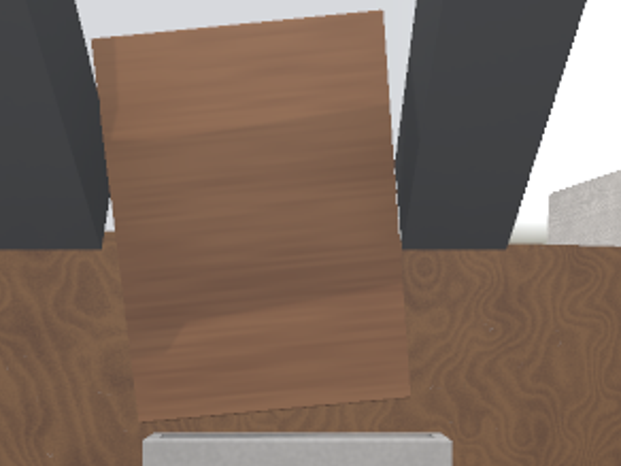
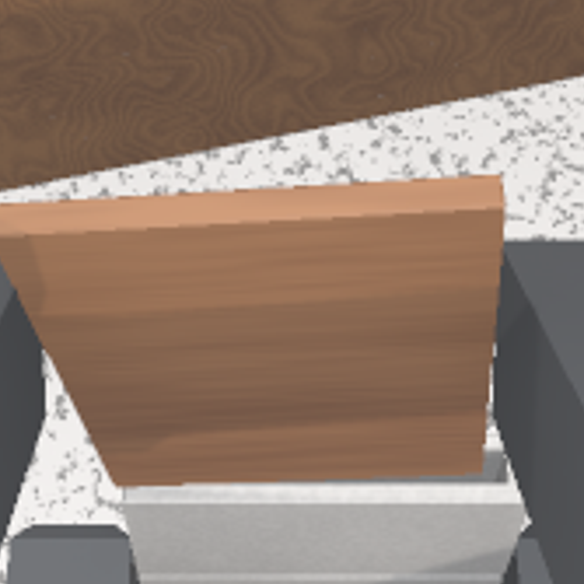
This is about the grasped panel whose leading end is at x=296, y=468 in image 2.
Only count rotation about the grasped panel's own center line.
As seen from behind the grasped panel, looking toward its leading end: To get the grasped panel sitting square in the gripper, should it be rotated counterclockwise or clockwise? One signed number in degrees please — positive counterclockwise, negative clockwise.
0
